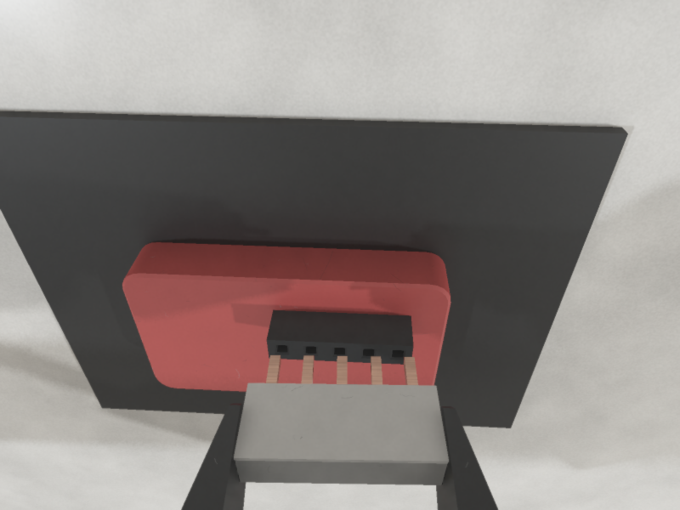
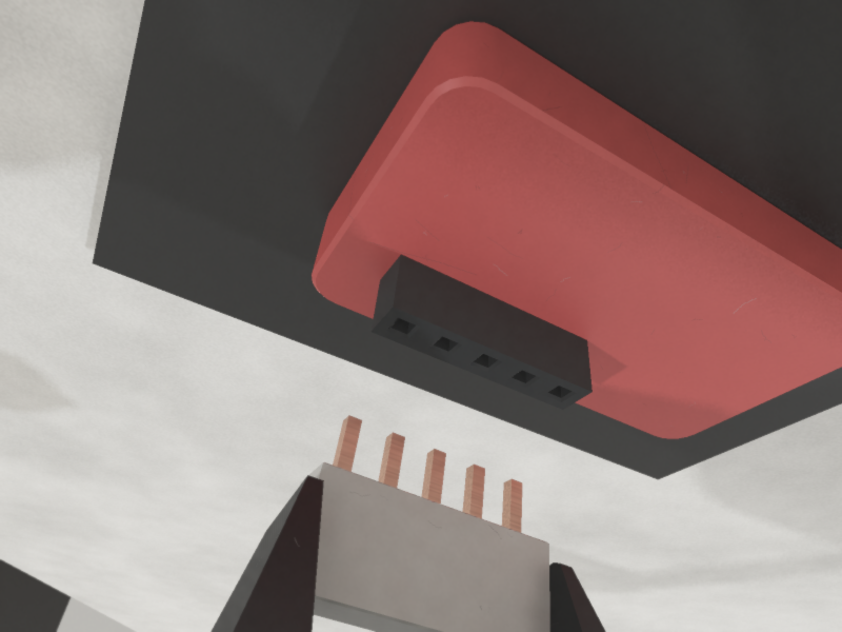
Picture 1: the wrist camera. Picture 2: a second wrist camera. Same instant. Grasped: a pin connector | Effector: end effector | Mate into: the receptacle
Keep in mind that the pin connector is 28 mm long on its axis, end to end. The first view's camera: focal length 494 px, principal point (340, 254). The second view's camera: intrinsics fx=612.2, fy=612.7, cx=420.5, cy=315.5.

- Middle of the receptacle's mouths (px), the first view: (339, 352)
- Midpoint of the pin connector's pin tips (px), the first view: (342, 359)
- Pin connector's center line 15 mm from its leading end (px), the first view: (341, 413)
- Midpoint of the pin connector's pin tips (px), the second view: (436, 453)
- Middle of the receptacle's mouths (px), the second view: (485, 363)
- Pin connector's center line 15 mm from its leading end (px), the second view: (425, 540)
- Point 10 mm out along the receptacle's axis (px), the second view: (484, 414)
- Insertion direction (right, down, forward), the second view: [0.09, -0.78, 0.62]
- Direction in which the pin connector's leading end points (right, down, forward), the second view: [0.13, -0.77, 0.63]
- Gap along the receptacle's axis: 12 mm
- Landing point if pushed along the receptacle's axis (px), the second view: (441, 391)
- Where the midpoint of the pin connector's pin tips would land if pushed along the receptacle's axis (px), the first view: (344, 321)

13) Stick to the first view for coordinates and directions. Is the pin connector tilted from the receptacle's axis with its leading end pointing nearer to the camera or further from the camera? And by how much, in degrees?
1° further

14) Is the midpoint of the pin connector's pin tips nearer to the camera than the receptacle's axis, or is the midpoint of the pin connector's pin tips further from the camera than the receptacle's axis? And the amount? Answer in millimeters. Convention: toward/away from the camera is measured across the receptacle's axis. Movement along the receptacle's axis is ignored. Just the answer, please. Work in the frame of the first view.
12 mm nearer

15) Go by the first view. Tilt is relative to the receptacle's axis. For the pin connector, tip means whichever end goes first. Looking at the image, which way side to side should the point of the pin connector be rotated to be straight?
Right

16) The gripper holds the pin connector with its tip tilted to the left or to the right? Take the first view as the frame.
The tip is tilted to the left.

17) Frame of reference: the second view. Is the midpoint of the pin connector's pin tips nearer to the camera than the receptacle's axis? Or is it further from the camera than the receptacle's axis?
Further

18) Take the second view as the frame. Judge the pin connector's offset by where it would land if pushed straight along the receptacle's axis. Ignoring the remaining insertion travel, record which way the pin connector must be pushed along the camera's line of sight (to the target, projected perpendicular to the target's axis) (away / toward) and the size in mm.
Toward, 10 mm
